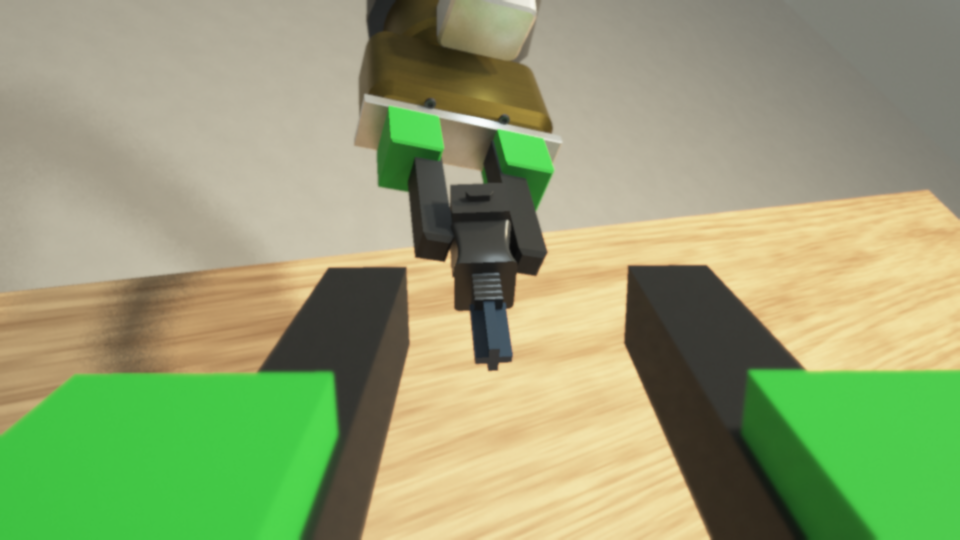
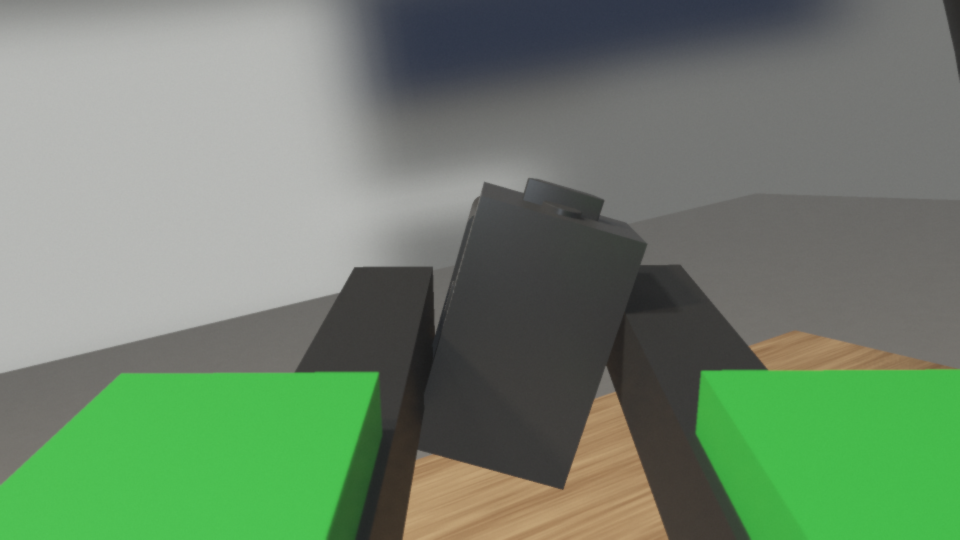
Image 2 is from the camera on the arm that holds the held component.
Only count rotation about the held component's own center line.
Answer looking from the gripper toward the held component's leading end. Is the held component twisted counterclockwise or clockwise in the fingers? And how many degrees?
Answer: 16° clockwise
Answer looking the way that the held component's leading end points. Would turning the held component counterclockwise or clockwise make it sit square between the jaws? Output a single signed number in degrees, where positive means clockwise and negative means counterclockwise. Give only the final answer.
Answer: -16
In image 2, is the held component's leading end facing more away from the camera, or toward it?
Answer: away
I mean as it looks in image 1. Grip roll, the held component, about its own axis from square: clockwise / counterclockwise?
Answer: counterclockwise
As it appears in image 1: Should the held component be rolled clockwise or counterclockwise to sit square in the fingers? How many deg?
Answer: 16° clockwise
